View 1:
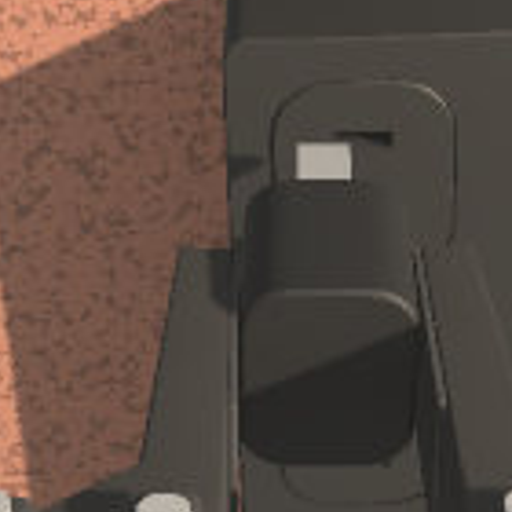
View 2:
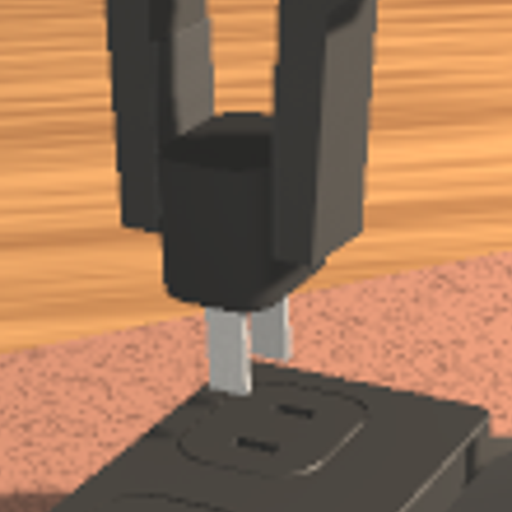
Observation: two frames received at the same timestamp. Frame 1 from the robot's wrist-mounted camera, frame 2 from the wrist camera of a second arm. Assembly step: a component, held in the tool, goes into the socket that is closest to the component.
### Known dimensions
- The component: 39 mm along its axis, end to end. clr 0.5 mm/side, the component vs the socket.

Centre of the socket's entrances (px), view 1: (363, 182)
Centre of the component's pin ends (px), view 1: (322, 191)
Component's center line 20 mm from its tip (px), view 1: (325, 283)
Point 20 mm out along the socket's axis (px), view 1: (371, 267)
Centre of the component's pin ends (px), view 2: (251, 374)
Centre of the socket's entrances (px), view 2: (274, 427)
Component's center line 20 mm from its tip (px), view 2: (245, 256)
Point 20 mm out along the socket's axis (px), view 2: (272, 309)
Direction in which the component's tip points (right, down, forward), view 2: [-0.01, 0.89, 0.45]
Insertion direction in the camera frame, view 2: [-0.03, 0.90, 0.43]
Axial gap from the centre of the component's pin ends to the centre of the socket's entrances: 7 mm
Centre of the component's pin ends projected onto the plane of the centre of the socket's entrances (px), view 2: (252, 413)
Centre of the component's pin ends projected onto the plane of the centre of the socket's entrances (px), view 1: (321, 164)
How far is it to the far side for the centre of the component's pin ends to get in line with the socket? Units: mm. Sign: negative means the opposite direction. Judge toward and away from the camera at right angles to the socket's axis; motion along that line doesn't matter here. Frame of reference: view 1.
3
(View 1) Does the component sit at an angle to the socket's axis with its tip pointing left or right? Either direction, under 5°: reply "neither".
neither
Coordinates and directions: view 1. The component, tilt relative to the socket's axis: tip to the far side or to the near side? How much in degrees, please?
Near side, 1°
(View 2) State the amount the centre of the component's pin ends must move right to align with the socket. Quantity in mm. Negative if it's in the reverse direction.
3
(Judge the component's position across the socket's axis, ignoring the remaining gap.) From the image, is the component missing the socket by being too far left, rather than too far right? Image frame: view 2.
Yes
